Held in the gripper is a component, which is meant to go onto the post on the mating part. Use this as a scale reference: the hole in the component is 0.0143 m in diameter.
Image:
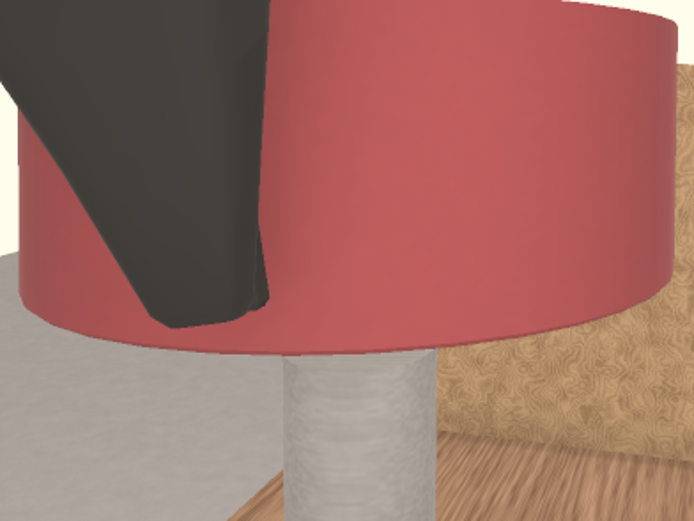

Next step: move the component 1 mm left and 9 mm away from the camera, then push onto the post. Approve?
No. Tilt the component's rear end 3° towards the camera, pivoting on its bottom. Then make that move, and guide it straight on.
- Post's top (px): [361, 343]
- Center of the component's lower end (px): [374, 261]
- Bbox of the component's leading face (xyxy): [23, 217, 672, 356]
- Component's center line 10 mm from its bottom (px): [375, 131]
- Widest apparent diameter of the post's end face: 154 px
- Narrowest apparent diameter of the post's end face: 52 px
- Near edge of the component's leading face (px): [377, 354]
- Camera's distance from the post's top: 7.6 cm
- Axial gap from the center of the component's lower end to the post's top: 10 mm
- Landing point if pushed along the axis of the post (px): [373, 383]
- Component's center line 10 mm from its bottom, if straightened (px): [374, 131]
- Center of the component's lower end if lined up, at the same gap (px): [361, 236]
